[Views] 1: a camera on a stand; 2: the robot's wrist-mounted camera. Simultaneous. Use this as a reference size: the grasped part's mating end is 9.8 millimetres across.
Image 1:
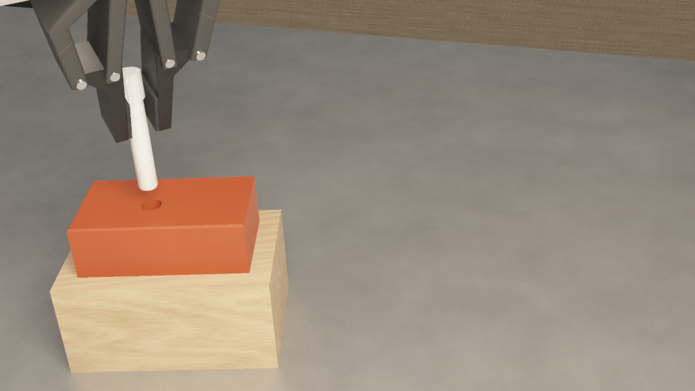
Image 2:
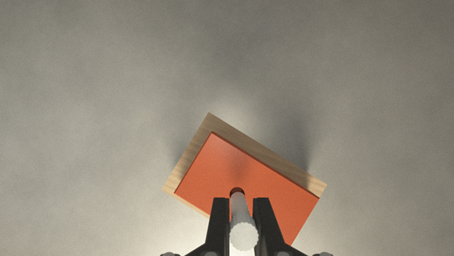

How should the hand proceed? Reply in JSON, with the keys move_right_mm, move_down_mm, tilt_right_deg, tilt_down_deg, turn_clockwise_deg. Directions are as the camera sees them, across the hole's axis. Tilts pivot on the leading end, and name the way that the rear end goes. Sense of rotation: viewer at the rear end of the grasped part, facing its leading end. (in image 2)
{"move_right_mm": -0.1, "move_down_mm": -0.3, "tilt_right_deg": 0, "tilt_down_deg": 0, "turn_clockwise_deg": 0}
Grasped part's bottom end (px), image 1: (148, 186)
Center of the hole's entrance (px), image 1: (151, 204)
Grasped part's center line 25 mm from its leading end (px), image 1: (140, 142)
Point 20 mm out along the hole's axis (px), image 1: (145, 170)
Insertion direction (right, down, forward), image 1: [0.05, 0.86, 0.51]
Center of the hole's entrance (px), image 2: (237, 194)
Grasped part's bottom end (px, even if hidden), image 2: (237, 199)
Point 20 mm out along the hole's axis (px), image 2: (238, 202)
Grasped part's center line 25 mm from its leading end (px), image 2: (239, 210)
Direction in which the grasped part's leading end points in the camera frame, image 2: [0.00, 0.01, 1.00]
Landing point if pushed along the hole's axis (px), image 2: (237, 195)
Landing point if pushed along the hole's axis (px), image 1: (151, 204)
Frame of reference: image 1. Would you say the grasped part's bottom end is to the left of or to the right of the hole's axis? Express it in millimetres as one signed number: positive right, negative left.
0.2
